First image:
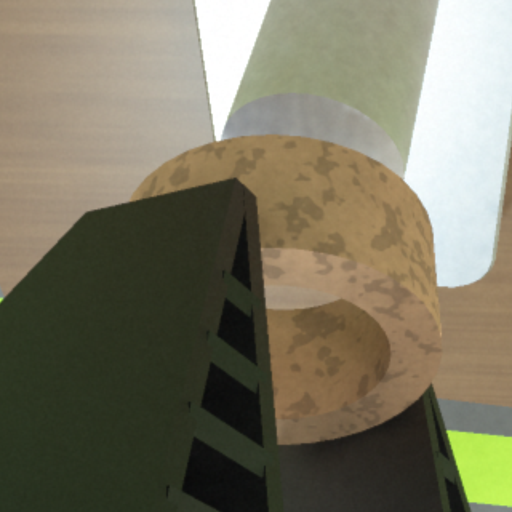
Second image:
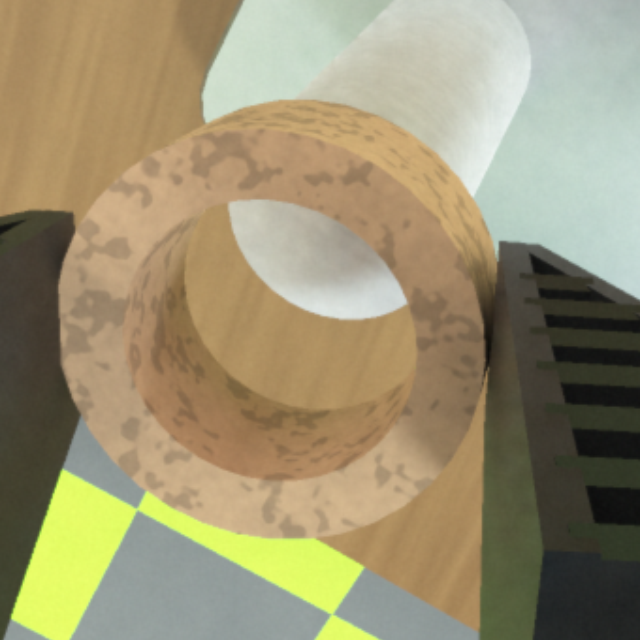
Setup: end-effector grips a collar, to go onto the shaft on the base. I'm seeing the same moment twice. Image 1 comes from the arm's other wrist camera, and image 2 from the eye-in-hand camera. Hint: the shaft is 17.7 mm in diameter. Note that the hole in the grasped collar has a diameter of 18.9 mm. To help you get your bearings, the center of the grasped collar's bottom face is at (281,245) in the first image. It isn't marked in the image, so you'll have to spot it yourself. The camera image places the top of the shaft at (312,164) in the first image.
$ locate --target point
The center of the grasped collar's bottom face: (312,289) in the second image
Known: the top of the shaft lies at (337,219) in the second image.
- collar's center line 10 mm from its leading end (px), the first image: (278,332)
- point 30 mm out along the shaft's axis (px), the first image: (237,434)
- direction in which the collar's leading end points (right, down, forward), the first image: [-0.11, -0.76, 0.64]
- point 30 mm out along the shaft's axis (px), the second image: (195,417)
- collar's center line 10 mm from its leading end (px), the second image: (278,332)
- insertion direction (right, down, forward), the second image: [0.14, -0.46, 0.87]
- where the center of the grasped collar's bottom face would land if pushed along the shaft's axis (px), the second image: (346,238)
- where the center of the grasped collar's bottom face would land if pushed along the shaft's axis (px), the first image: (302,173)
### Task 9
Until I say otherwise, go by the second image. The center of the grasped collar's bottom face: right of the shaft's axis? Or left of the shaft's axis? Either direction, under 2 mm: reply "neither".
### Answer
neither
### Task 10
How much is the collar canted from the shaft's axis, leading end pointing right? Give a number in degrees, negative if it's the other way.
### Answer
-5
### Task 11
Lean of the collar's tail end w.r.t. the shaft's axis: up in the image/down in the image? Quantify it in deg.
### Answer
9 degrees up
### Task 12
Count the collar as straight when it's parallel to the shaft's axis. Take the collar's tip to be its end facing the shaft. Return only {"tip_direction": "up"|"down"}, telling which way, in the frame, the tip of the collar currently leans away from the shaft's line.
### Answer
{"tip_direction": "down"}
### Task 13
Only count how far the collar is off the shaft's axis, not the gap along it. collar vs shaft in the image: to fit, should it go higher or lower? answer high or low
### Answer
high
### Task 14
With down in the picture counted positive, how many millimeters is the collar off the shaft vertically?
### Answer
2 mm
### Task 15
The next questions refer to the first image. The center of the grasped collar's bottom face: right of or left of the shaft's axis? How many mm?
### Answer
1 mm left
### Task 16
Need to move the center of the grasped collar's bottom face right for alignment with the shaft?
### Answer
yes
